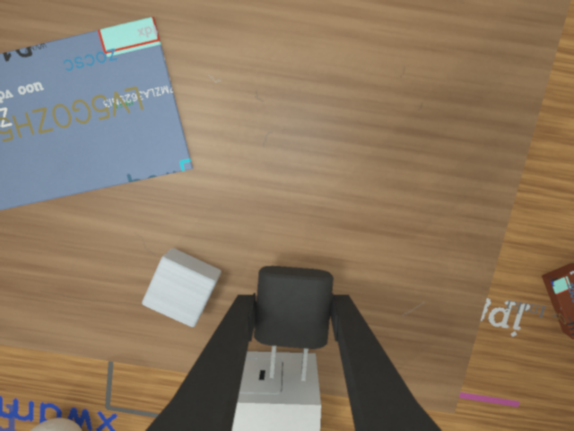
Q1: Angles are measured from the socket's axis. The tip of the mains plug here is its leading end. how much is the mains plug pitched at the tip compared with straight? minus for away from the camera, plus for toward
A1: +7°
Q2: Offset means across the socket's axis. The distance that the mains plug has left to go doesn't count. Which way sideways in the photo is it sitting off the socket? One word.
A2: right
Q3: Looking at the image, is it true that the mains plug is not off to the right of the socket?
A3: No
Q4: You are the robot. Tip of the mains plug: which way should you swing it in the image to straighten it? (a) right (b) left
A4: a
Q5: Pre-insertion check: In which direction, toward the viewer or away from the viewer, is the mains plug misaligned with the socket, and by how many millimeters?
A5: Toward the viewer, 5.3 mm
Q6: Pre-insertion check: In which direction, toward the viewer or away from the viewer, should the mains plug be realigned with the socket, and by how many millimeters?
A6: Away from the viewer, 5.3 mm
